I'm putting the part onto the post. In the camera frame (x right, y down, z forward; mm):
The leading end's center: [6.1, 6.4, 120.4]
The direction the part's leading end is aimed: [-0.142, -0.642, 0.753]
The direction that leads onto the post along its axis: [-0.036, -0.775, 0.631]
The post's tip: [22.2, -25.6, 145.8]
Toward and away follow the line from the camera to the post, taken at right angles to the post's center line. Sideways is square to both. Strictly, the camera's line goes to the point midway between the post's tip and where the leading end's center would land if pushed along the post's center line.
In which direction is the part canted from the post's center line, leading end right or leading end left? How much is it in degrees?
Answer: Left, 8°
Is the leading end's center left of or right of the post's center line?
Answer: Left
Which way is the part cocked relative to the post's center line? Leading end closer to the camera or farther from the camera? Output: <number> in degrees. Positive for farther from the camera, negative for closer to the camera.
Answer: 9
